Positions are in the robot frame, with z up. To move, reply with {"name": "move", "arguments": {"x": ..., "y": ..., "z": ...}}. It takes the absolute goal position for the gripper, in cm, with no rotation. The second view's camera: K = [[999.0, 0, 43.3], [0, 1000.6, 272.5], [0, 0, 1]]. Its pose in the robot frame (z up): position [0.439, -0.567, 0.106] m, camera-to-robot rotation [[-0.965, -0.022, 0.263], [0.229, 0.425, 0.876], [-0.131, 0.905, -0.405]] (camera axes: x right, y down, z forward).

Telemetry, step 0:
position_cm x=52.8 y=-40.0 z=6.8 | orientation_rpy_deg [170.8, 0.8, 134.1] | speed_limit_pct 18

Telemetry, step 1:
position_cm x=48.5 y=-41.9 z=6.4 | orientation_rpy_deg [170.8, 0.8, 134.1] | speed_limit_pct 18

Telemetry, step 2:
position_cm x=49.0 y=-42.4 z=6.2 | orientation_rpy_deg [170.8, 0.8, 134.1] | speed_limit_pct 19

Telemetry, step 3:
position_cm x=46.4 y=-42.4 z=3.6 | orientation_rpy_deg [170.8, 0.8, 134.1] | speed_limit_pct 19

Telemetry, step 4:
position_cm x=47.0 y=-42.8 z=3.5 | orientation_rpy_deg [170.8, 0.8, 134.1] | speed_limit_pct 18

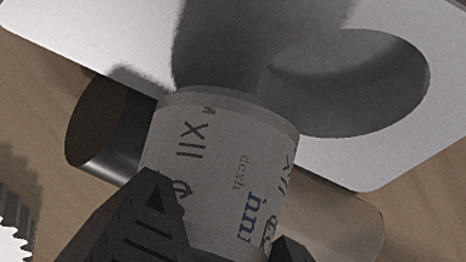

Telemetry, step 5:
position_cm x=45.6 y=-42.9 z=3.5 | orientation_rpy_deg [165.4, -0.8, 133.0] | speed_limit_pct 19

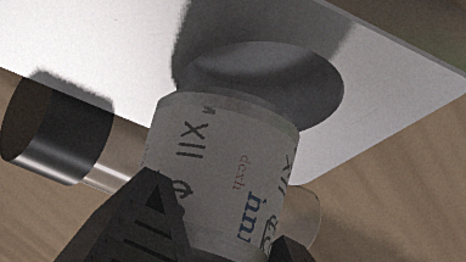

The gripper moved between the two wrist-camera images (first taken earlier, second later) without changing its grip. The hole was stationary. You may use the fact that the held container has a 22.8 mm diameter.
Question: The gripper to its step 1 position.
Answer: {"name": "move", "arguments": {"x": 48.5, "y": -41.9, "z": 6.4}}
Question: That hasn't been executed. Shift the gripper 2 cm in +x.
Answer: {"name": "move", "arguments": {"x": 47.6, "y": -42.9, "z": 3.5}}
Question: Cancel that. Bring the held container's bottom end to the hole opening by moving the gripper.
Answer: {"name": "move", "arguments": {"x": 45.2, "y": -42.8, "z": 3.1}}
